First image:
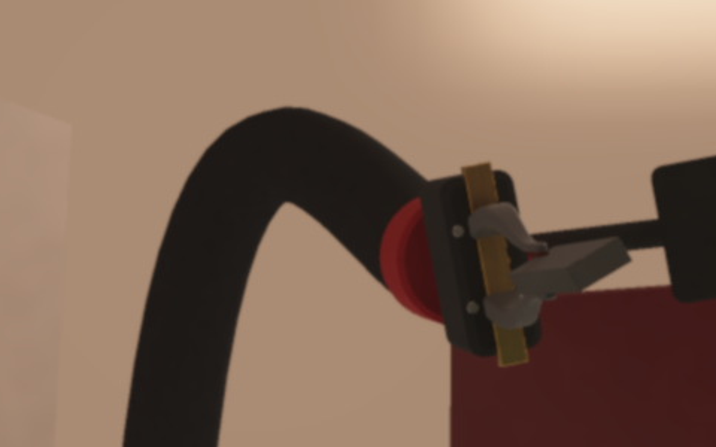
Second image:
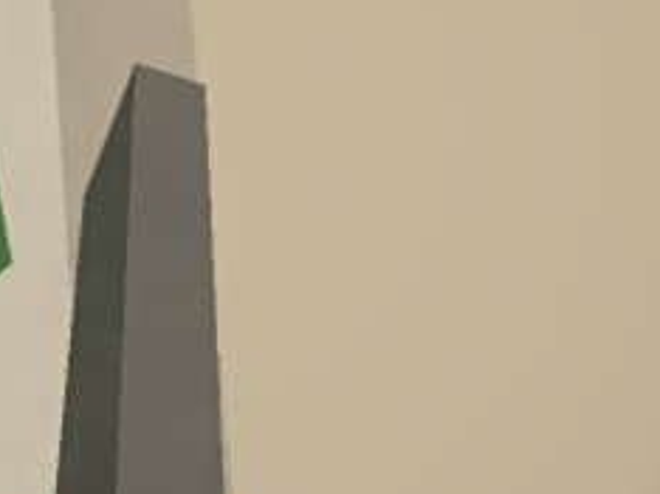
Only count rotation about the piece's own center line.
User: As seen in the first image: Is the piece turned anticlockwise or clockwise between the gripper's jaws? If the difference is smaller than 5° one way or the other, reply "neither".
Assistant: Anticlockwise

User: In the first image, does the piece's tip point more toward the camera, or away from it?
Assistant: Toward

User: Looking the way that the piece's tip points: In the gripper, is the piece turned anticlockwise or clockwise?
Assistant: Clockwise
